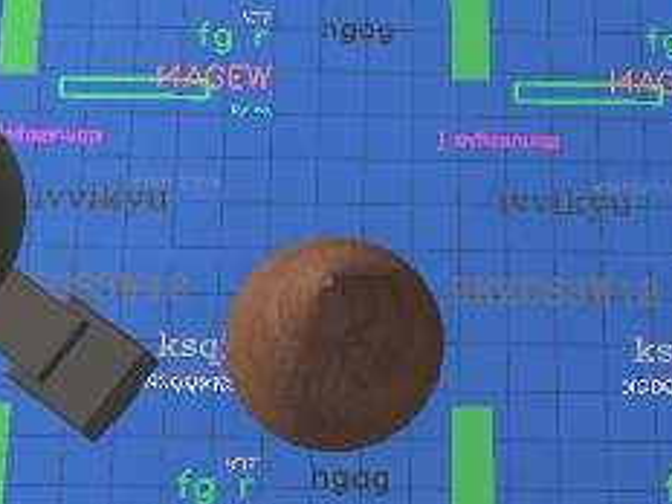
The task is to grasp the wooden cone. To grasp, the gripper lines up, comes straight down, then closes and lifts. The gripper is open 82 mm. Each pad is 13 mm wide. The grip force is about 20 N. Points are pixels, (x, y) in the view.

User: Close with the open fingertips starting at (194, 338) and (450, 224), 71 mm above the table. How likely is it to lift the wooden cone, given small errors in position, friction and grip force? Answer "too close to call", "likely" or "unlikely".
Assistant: too close to call
